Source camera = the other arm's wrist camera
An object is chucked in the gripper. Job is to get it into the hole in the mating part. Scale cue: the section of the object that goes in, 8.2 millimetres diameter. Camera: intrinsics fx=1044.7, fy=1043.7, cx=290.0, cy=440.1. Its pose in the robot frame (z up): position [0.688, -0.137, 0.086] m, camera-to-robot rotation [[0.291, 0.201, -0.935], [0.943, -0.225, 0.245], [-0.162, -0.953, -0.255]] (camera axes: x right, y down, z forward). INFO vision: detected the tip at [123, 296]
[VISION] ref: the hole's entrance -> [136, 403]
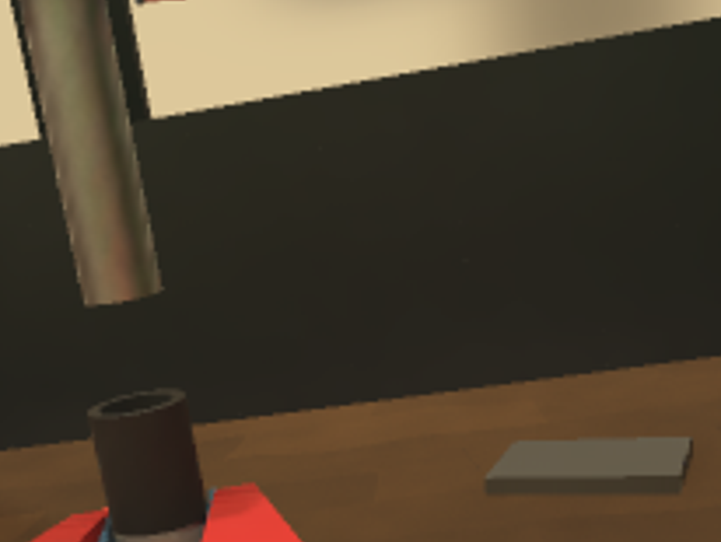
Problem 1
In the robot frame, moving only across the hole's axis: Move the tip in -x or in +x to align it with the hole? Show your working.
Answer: Move right ≈ -1.0 mm, along [0.12, 0.99, 0.00]
Move away from the camera ≈ 16.9 mm, along [-0.99, 0.12, 0.01]
x: -1.0 × 0.12 + 16.9 × -0.99 = -16.9 mm
So: -x

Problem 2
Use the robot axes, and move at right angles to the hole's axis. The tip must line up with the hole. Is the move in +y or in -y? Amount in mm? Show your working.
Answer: Move right ≈ -1.0 mm, along [0.12, 0.99, 0.00]
Move away from the camera ≈ 16.9 mm, along [-0.99, 0.12, 0.01]
y: -1.0 × 0.99 + 16.9 × 0.12 = 1.0 mm
So: 1.0 mm +y

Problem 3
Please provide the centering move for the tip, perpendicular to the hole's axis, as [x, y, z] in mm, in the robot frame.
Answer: [-16.9, 1.0, 0.2]

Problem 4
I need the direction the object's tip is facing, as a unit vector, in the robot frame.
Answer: [-0.01, 0.00, -1.00]

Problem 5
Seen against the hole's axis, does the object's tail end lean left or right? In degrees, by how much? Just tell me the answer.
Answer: 0 degrees

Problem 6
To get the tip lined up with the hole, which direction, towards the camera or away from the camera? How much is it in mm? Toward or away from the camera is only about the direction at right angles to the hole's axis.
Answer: 16.9 mm away

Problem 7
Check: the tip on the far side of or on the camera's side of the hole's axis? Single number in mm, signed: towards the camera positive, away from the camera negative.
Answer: 16.9

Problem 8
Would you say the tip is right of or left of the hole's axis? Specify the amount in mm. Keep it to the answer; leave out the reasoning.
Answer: 1.0 mm right

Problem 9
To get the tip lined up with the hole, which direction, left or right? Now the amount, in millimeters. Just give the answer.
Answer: 1.0 mm left

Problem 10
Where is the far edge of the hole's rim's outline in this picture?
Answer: [135, 396]

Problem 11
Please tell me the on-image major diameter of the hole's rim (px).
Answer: 76

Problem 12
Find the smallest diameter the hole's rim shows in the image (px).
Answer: 15

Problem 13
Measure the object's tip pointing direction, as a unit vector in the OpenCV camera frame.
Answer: [0.16, 0.95, 0.27]

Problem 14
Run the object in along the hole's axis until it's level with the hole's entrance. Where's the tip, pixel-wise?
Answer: [151, 433]

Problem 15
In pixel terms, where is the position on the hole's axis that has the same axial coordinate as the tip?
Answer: [111, 283]
